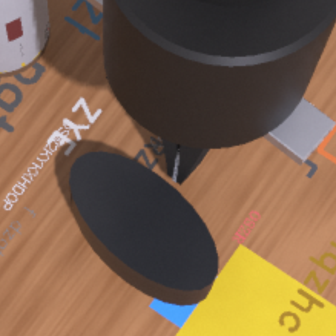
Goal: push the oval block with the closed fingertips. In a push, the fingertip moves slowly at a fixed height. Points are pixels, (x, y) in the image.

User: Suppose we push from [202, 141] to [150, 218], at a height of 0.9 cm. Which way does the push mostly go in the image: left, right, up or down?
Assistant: down

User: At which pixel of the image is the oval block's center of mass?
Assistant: [142, 229]

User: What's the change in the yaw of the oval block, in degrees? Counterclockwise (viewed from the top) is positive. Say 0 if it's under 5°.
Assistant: 0
